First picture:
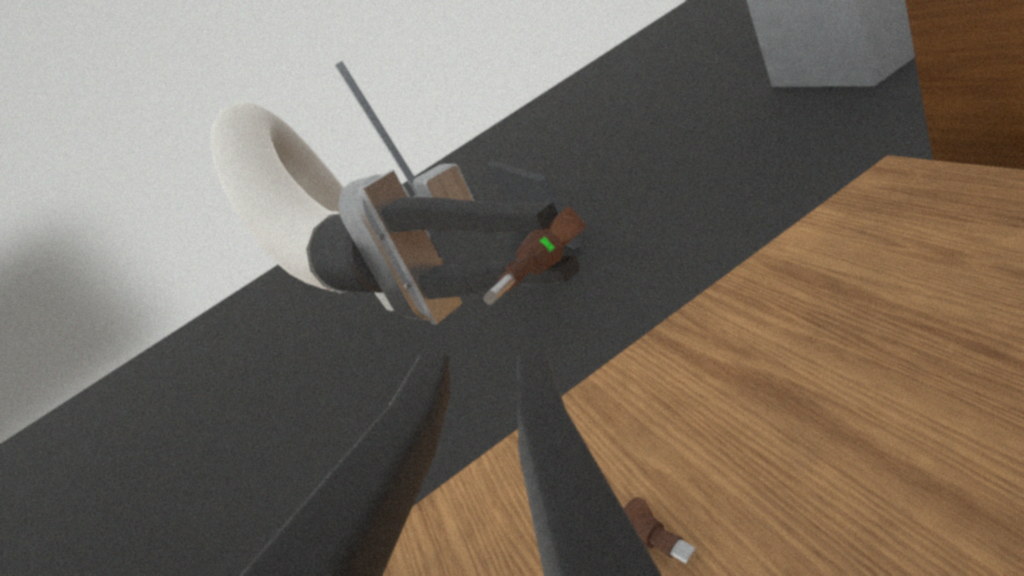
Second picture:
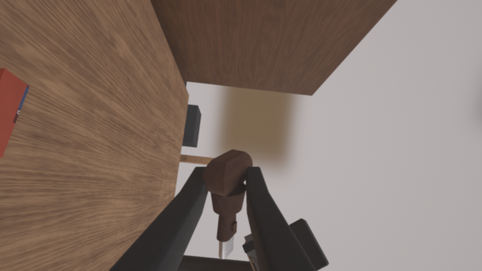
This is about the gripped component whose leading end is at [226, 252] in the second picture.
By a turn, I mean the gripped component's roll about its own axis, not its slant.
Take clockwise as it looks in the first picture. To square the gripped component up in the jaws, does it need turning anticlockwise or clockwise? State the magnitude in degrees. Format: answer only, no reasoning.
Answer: clockwise, 27.3 degrees
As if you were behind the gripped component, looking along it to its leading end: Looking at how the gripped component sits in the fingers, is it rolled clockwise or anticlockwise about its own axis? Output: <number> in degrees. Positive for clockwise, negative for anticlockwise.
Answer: 27.3
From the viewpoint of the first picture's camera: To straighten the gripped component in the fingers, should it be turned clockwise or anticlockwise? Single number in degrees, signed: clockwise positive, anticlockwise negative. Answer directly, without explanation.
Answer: 27.3
